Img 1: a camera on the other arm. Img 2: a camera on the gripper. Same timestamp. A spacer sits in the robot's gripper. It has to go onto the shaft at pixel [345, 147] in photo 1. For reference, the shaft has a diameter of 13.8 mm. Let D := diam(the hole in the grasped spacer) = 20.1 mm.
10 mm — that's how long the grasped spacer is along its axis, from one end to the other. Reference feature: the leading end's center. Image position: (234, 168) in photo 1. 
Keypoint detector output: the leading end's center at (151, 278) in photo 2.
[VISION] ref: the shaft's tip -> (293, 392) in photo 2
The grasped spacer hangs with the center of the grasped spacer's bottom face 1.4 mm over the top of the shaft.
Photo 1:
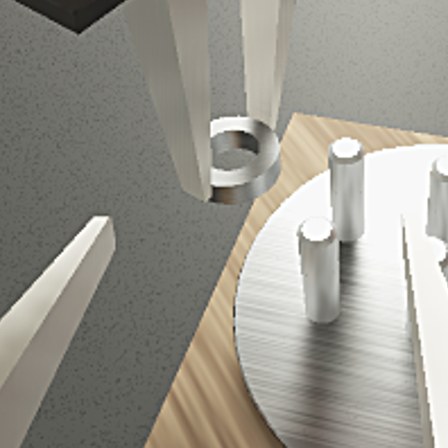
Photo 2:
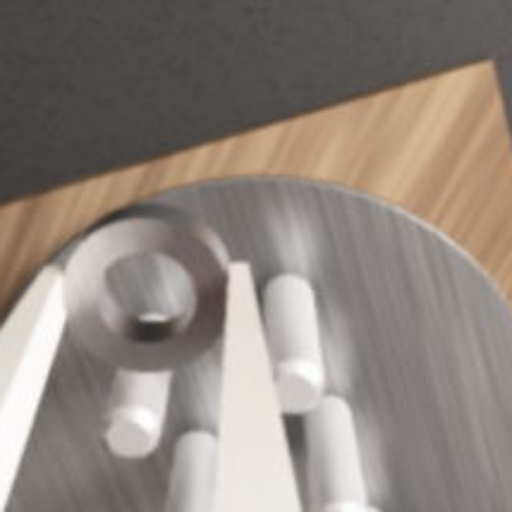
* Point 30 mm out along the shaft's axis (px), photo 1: (343, 87)
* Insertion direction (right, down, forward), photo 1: [0.01, 0.70, 0.72]
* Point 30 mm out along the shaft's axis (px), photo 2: (299, 474)
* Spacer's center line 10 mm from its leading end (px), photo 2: (146, 298)
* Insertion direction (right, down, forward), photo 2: [-0.01, -0.30, 0.96]
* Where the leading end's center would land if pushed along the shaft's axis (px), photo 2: (152, 275)
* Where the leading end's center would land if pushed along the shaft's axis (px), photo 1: (235, 171)
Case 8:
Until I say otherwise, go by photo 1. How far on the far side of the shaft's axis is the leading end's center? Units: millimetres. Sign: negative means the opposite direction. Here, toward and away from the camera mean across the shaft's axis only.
-5.6
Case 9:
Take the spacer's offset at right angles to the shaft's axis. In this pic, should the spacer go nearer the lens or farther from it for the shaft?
Farther
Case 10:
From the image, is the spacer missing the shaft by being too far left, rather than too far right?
Yes
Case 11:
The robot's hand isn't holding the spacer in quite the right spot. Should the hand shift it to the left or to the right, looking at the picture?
It should shift it to the right.
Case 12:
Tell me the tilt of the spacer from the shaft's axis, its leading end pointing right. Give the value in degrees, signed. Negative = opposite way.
0
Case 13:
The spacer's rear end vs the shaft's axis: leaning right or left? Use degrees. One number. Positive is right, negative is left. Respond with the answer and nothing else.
0
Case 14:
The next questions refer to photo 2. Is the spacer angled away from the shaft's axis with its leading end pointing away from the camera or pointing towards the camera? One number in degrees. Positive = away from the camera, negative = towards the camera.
0
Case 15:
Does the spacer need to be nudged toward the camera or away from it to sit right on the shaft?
Away from it
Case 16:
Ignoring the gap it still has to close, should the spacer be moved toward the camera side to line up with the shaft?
No
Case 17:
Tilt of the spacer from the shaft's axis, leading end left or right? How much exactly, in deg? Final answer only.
0°
